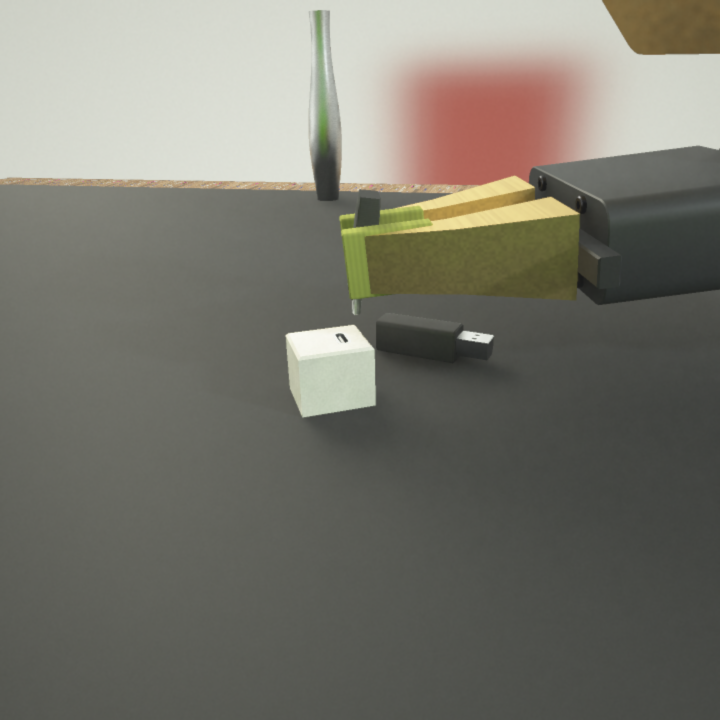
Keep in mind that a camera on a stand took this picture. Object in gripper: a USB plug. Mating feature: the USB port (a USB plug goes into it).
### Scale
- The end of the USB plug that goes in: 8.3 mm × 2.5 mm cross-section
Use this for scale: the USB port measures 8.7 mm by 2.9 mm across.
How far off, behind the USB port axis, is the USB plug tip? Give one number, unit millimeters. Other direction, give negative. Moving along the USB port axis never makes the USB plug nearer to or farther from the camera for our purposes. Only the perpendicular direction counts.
+4.0
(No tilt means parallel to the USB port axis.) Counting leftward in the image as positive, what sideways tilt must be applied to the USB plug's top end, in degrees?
7.8°
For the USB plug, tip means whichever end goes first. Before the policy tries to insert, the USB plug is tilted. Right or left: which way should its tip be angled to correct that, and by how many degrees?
Right, 7.8 degrees
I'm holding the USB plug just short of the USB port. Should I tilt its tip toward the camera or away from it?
Toward the camera.
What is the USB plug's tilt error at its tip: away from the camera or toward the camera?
The tip is off by 4.4° away from the camera.
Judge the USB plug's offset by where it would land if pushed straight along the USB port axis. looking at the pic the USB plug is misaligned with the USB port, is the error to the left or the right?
to the right
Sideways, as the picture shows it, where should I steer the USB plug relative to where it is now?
Further left
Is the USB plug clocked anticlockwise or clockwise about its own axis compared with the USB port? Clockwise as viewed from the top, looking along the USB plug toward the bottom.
Clockwise
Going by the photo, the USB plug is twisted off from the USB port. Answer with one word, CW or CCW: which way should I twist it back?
CCW
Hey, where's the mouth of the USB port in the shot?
[341, 338]
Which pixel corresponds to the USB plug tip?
[355, 309]
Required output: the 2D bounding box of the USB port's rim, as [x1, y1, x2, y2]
[335, 333, 348, 343]
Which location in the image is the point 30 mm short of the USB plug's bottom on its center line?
[366, 219]
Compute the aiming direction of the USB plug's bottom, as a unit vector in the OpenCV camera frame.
[-0.11, 0.87, 0.48]
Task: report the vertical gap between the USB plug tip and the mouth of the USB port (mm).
8.1 mm
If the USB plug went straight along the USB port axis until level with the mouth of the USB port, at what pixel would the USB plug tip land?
[356, 332]
